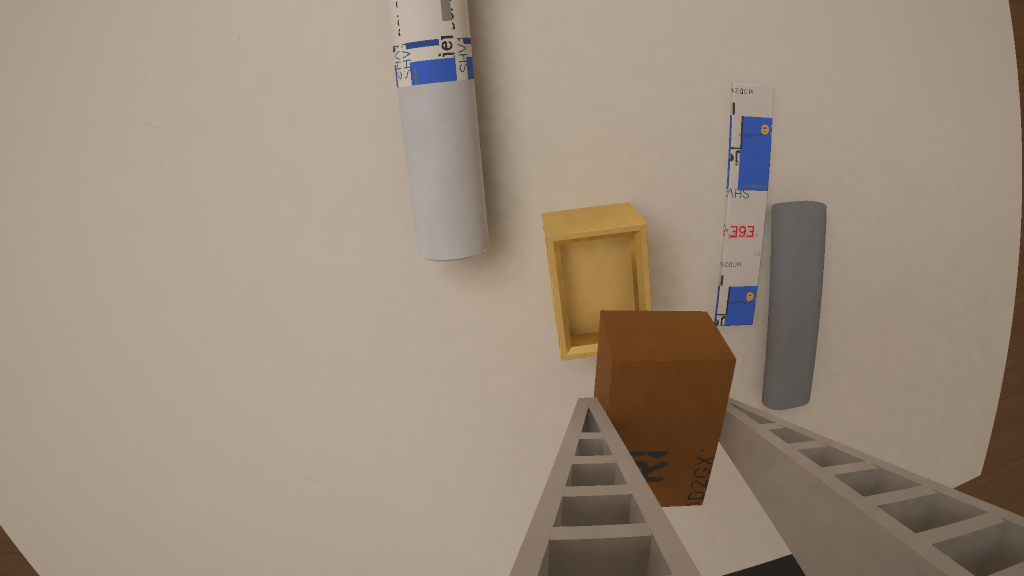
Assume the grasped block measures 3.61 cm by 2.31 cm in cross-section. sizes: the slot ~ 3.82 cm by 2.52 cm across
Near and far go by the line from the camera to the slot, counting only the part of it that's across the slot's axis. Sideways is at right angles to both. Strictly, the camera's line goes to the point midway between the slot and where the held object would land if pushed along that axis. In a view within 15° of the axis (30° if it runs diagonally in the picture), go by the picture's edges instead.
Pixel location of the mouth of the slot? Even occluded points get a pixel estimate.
(602, 295)
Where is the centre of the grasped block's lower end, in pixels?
(645, 383)
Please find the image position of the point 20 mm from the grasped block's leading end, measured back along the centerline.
(662, 438)
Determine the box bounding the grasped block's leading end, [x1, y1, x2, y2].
[589, 309, 706, 447]
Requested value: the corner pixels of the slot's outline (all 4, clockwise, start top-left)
(559, 246), (635, 236), (642, 339), (571, 349)
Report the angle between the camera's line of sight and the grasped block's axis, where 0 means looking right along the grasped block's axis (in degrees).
34°
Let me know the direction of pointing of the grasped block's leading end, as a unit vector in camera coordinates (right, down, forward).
[0.04, -0.38, 0.92]
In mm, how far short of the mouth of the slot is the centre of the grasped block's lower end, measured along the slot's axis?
69.3 mm
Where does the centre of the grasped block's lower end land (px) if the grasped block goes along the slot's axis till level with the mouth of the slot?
(602, 276)
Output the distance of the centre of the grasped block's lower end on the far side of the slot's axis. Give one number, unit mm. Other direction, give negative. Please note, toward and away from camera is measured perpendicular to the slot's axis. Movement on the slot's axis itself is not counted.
-6.4
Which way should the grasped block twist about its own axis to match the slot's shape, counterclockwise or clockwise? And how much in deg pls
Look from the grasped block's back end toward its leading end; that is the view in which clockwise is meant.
counterclockwise, 8°
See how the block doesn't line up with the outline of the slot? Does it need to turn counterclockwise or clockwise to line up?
counterclockwise
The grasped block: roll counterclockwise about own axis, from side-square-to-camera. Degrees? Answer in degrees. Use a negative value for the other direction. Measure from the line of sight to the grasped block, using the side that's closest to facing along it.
-21
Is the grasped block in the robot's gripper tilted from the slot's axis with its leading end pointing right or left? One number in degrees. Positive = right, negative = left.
+2
